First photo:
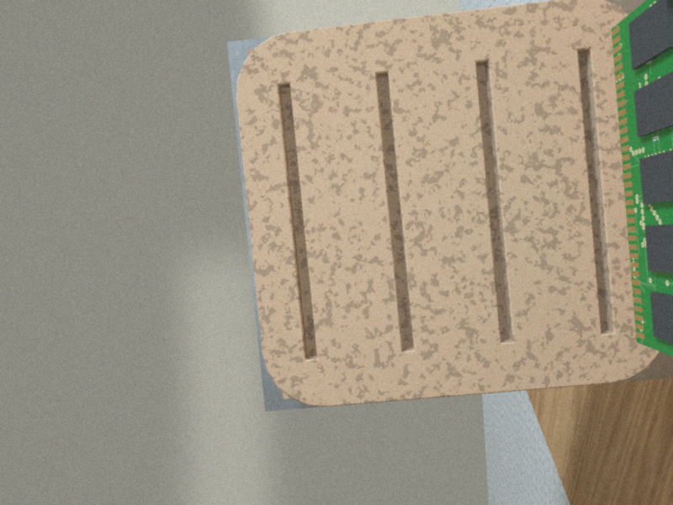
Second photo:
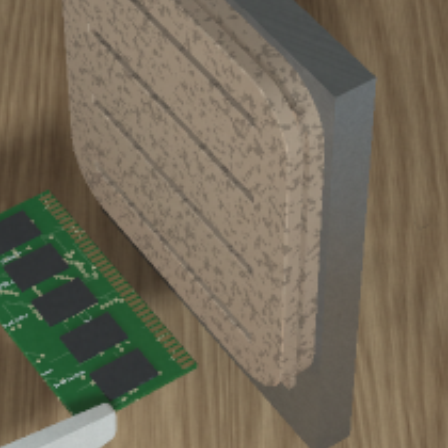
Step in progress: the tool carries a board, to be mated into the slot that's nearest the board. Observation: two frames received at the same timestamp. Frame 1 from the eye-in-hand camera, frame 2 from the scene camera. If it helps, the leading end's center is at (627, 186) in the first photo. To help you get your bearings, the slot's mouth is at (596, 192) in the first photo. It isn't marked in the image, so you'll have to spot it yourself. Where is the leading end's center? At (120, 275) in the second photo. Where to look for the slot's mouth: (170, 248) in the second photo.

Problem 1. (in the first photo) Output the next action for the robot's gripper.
It's lined up and straight, so push it straight in.
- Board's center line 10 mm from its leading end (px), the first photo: (650, 182)
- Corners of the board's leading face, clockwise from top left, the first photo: (611, 35), (618, 35), (642, 335), (635, 336)
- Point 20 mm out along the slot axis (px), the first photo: (635, 185)
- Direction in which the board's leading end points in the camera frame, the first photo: [0.05, -0.04, 1.00]
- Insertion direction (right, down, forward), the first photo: [0.05, -0.04, 1.00]
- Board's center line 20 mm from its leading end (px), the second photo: (54, 309)
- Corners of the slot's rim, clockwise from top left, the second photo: (96, 161), (250, 334), (249, 342), (96, 169)
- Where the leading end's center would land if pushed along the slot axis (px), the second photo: (170, 249)
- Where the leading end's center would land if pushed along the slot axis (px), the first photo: (598, 192)
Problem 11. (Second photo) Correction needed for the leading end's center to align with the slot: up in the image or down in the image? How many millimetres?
0 mm
